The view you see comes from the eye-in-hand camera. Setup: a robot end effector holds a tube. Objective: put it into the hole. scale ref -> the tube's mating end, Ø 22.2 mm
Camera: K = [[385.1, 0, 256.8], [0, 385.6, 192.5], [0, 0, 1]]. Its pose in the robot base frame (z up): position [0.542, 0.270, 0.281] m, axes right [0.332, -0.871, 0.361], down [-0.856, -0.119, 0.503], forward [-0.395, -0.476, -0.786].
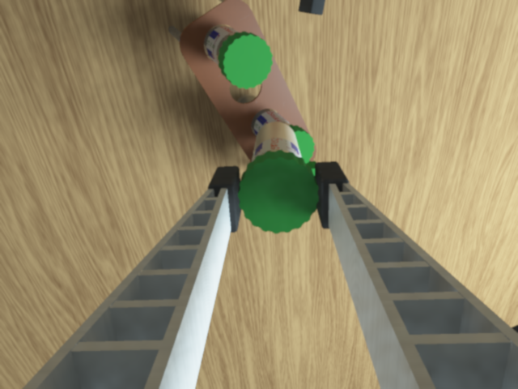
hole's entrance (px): [245, 87]

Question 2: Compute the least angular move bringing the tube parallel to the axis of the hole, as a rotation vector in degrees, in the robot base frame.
[26, -4, 0]
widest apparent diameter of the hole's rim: 35 px
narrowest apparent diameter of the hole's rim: 31 px

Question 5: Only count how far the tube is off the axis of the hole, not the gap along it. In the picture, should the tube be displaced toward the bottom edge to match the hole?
No

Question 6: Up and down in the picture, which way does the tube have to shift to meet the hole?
Up

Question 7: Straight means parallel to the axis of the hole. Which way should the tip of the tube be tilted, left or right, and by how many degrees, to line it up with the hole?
Left, 23 degrees
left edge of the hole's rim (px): [229, 89]
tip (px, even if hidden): [275, 141]

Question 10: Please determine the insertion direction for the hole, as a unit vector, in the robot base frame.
[0.00, 0.00, -1.00]
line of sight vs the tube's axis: 13 degrees
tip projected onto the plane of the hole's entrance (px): [237, 103]

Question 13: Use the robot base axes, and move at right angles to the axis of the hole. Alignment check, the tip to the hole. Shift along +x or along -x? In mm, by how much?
12.0 mm +x

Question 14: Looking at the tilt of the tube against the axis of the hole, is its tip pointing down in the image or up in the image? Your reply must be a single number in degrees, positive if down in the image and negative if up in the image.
+12

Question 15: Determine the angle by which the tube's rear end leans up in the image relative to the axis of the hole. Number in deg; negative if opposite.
+12

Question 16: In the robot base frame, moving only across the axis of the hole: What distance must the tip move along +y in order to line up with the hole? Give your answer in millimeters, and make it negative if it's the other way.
-2.0
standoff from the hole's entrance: 65.6 mm
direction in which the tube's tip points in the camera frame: [0.04, -0.34, 0.94]
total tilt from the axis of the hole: 26 degrees
